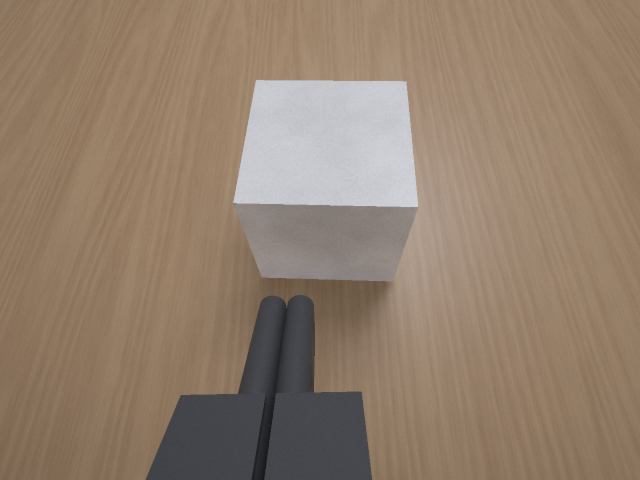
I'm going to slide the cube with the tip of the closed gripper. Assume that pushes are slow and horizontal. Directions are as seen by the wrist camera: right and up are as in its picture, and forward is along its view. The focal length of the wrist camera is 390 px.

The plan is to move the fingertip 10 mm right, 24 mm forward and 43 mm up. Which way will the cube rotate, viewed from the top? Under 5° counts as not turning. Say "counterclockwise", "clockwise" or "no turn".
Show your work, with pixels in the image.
The push goes from (288, 317) to (320, 190).
In the image, it goes mostly up.
The center of mass is at (328, 186). Projected to the push's height, it's at (328, 169).
The push's line passes through the center of mass.
Pushing up, through the center of mass, slides it with almost no turn.
Answer: no turn

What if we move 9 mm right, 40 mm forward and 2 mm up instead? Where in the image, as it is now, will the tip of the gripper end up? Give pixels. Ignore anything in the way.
(316, 294)

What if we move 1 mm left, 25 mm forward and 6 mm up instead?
(290, 288)
